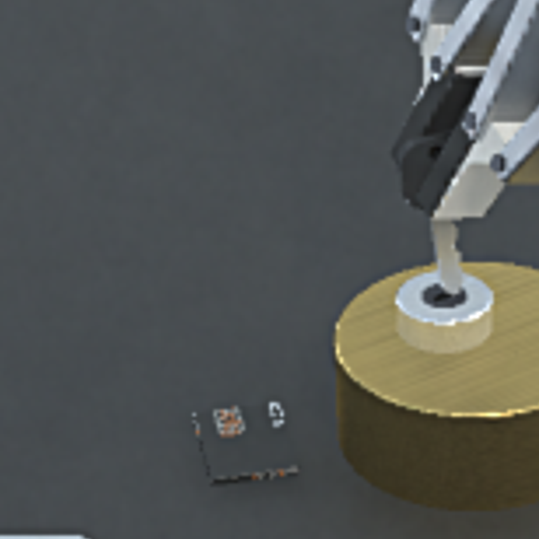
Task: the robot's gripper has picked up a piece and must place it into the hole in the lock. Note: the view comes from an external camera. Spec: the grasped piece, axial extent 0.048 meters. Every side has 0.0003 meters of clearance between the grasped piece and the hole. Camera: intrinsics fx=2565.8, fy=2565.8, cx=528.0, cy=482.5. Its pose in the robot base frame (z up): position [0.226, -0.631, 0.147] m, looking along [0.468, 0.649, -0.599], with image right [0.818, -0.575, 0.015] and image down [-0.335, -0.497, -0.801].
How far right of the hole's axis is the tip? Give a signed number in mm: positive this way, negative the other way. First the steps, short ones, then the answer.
Tip at (453, 291), hole at (444, 295)
Gap along the axis ≈ 0.3 mm
Pushed straight in, it lands at (453, 292)
Its miss has a component of 9.5 px right
Scale that way ≈ 3.71 px/mm
Offset = 9.5 / 3.71 = 2.6 mm
=> +2.6
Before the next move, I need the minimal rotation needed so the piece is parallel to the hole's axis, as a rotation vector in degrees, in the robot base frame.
[3, 6, 0]
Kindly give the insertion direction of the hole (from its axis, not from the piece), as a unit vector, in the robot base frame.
[0.00, 0.00, -1.00]
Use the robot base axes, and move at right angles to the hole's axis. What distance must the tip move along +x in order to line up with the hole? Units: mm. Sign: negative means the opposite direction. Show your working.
Move right ≈ -2.6 mm, along [0.83, -0.55, 0.00]
Move farther from the camera ≈ -1.6 mm, along [0.55, 0.83, 0.00]
x: -2.6 × 0.83 + -1.6 × 0.55 = -3.0 mm
=> -3.0
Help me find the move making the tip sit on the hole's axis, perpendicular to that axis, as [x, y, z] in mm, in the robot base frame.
[-3.0, 0.1, 0.0]
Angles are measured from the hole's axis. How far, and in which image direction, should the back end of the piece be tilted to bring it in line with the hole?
7° to the right
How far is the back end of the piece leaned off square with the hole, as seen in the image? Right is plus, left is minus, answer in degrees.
-7°
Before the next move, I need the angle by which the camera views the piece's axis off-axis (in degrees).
57
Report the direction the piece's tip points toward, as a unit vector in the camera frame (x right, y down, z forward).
[0.10, 0.78, 0.61]
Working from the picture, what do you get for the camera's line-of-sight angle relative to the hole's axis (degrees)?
57
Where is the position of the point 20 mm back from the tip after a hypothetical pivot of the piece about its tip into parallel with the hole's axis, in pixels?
(453, 228)
